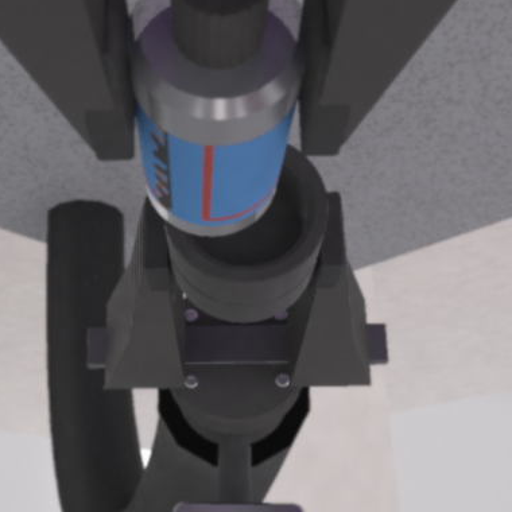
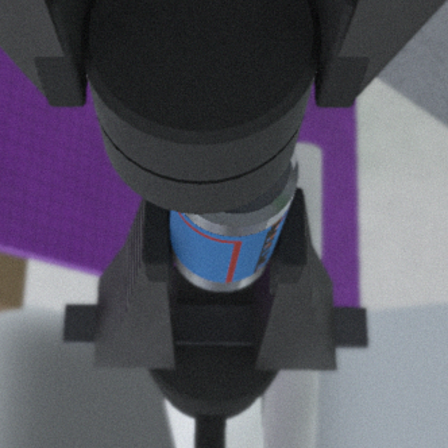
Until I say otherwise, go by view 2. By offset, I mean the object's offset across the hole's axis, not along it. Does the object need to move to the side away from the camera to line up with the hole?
Yes

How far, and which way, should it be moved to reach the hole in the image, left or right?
7 mm left

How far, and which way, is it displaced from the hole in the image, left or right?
7 mm right

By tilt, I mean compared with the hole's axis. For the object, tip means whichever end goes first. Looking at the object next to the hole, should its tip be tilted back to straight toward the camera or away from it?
Its tip should be tilted back toward the camera.

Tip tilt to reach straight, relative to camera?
2.0° toward the camera.

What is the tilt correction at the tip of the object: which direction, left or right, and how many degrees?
Left, 1.9°
